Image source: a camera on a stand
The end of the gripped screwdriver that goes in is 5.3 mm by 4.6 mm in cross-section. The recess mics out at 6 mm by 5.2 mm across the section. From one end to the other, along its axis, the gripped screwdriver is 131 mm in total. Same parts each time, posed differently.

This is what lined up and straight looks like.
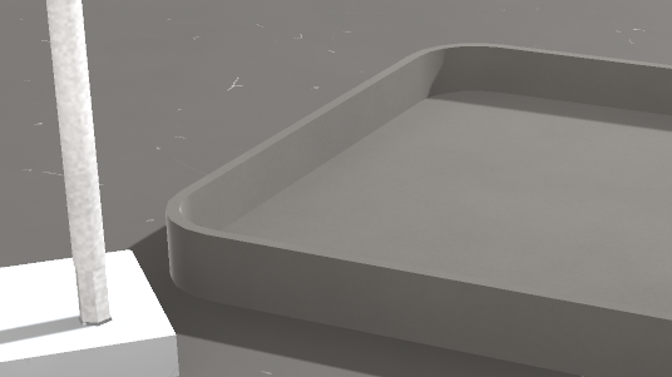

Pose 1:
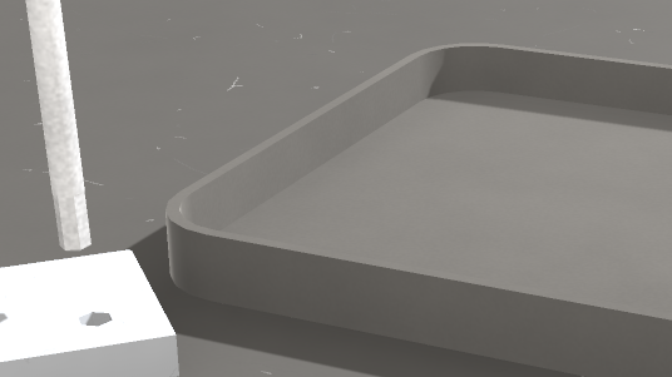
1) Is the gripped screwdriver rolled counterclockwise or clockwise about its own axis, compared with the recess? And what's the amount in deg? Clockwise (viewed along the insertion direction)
Counterclockwise, 10°

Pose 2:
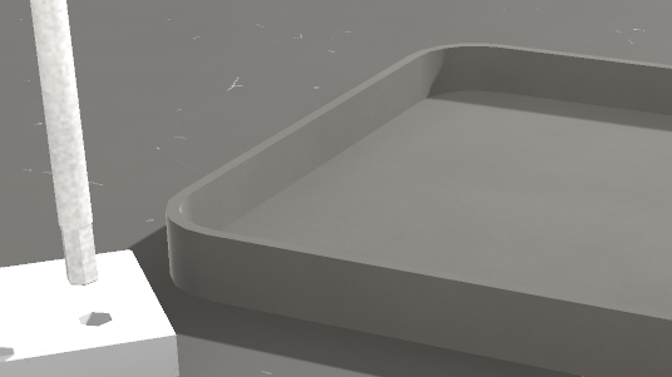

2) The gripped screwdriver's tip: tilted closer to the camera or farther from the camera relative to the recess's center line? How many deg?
Closer, 2°

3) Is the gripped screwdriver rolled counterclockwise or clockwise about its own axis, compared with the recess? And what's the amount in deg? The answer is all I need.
0°

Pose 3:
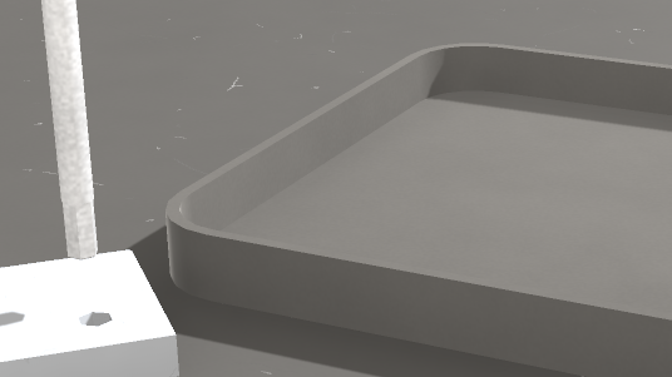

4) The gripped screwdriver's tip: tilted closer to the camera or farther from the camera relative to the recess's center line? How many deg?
0°

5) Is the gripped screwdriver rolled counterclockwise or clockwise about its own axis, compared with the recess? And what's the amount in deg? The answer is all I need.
Clockwise, 17°

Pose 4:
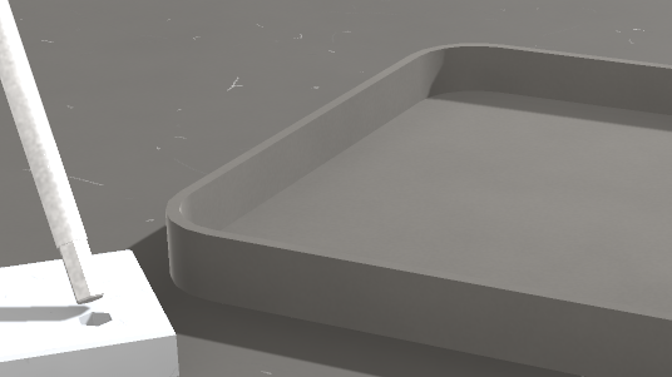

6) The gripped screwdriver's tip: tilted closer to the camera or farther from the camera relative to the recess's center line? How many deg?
Closer, 33°

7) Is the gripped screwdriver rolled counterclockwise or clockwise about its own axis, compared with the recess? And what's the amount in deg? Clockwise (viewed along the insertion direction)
0°

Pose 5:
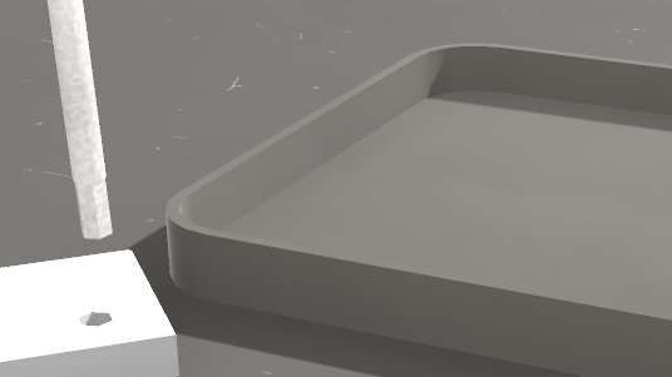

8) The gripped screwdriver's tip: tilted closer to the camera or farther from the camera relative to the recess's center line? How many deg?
0°

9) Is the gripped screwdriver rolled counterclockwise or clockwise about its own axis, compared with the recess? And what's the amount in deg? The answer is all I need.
0°

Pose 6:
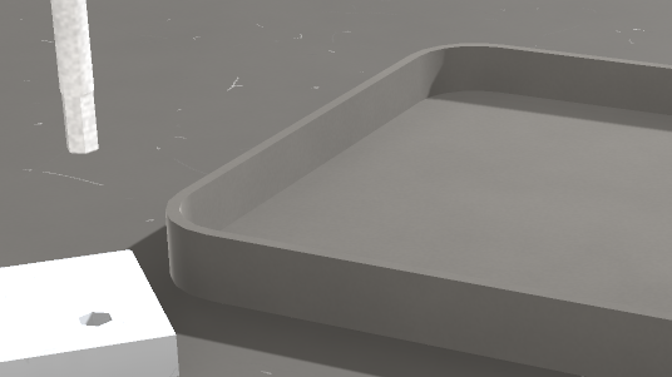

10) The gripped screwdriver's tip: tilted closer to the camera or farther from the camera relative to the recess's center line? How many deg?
0°

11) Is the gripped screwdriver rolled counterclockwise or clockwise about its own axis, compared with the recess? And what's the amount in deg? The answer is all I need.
0°

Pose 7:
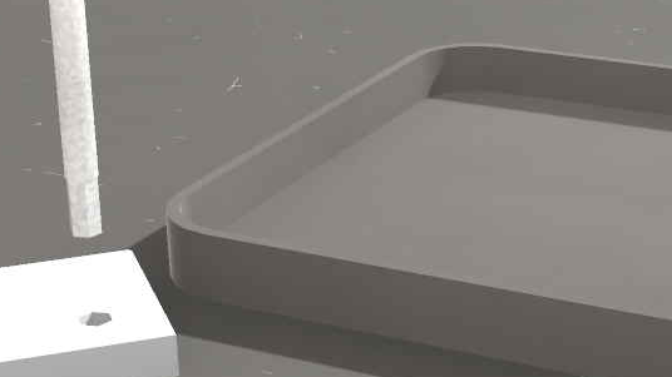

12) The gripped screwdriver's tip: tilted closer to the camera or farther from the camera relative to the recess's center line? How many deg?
0°

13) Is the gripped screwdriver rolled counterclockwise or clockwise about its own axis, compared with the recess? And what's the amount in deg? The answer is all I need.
0°
